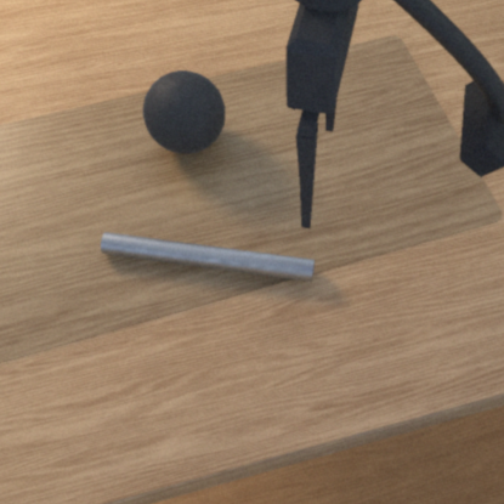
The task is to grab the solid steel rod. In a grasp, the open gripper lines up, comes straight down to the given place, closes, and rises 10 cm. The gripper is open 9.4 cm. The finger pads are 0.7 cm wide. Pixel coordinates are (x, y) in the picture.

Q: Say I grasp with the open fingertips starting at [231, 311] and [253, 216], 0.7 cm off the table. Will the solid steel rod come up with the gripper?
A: Yes.
